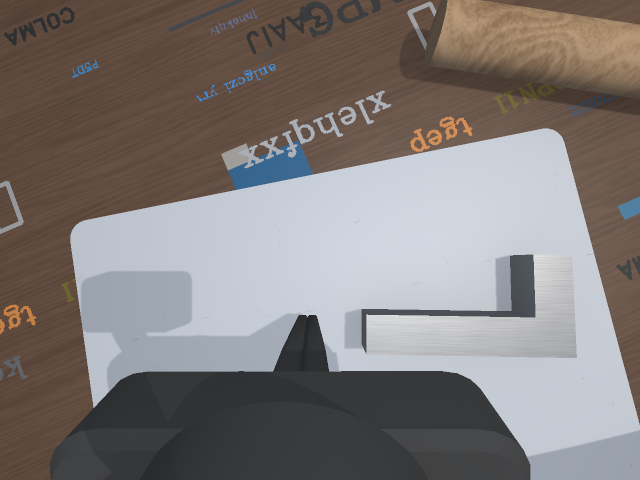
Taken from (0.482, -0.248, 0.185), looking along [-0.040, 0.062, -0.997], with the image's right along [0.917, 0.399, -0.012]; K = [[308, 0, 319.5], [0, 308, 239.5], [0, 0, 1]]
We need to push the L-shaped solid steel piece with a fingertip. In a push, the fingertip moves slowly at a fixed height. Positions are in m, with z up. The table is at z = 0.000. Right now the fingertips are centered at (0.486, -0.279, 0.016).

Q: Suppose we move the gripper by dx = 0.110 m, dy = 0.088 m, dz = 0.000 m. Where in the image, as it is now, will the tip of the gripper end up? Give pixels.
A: (557, 250)

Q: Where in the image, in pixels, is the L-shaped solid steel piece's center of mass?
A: (480, 320)

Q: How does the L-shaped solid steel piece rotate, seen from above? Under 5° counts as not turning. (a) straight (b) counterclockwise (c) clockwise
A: c

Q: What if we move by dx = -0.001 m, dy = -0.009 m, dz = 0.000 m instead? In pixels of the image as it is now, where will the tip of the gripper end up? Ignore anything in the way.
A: (299, 333)

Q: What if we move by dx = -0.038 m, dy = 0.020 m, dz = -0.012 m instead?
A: (262, 256)

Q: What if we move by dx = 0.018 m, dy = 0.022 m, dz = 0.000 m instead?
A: (354, 295)
